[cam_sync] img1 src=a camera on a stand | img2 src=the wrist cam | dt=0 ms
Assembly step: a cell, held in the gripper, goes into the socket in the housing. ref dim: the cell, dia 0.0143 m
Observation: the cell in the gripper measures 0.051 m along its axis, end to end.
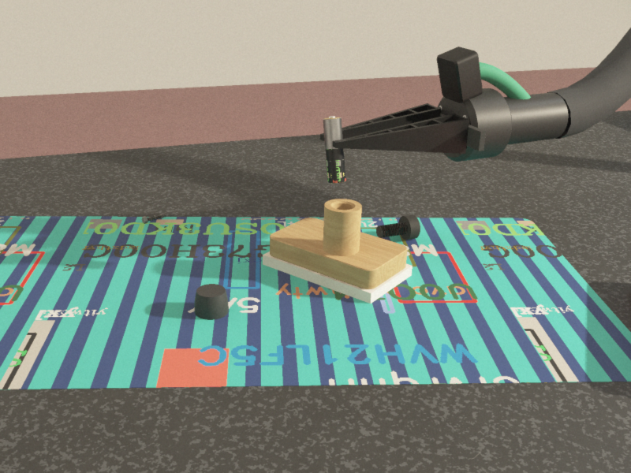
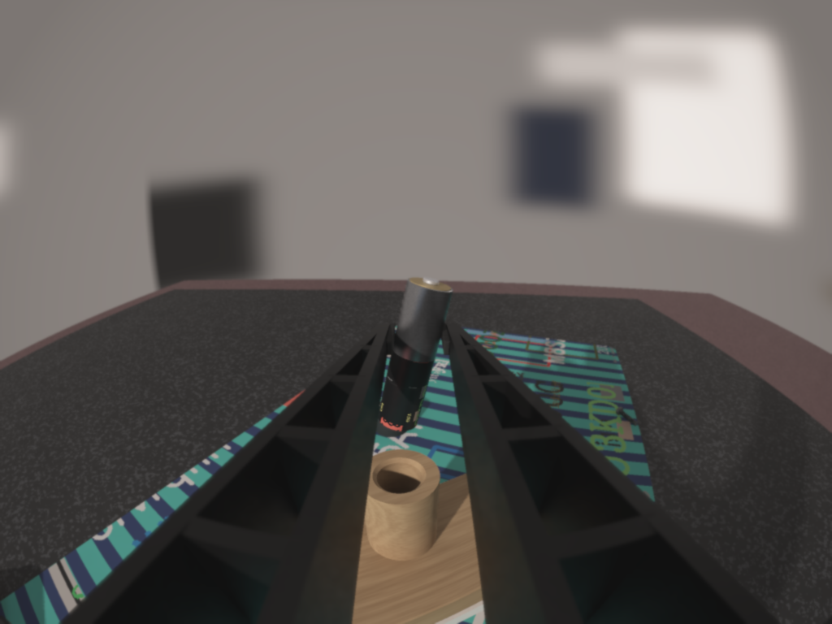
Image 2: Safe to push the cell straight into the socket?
No. Swing the cell's top 13° to the left, pivoting on its tip. Shift the cell 6.7 mm toward the viewer. Then slide it straight in.
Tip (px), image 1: [337, 181]
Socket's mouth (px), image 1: [343, 205]
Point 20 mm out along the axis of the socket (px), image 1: [344, 181]
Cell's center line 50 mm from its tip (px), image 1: [332, 118]
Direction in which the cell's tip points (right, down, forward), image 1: [0.09, 0.97, 0.22]
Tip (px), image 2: [397, 419]
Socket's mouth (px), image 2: [399, 474]
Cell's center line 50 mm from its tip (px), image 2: [430, 283]
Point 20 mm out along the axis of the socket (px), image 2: [397, 433]
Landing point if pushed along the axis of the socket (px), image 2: [399, 462]
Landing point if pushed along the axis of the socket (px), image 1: [335, 206]
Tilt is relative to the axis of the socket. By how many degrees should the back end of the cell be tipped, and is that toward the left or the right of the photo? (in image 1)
7°, toward the right.
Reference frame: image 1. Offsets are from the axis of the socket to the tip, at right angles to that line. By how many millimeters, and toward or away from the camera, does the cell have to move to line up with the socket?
3.6 mm away from the camera.
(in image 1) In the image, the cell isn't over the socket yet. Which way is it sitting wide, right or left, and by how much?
Left, 5.7 mm
